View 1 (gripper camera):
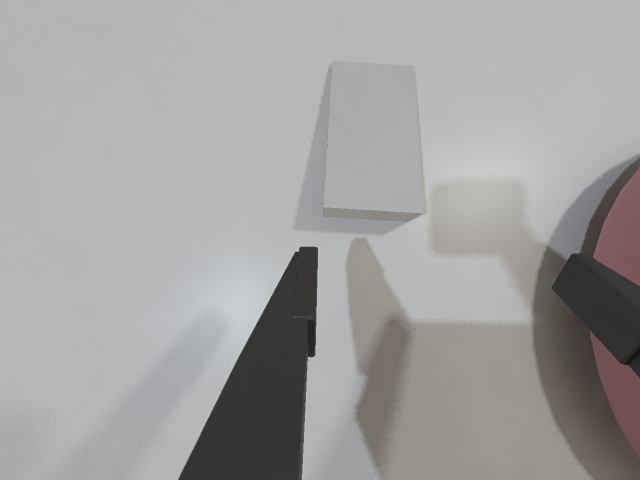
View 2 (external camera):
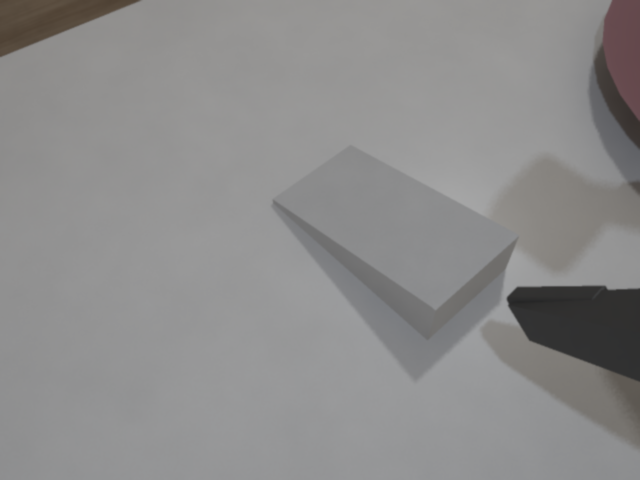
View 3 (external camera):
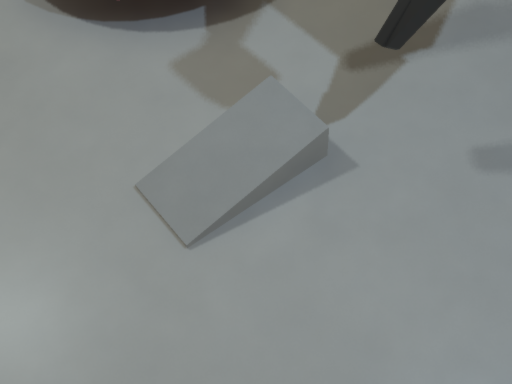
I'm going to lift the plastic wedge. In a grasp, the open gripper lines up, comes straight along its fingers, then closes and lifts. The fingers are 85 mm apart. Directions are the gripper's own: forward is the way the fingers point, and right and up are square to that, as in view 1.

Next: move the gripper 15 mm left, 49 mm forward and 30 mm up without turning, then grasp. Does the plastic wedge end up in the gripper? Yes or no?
No
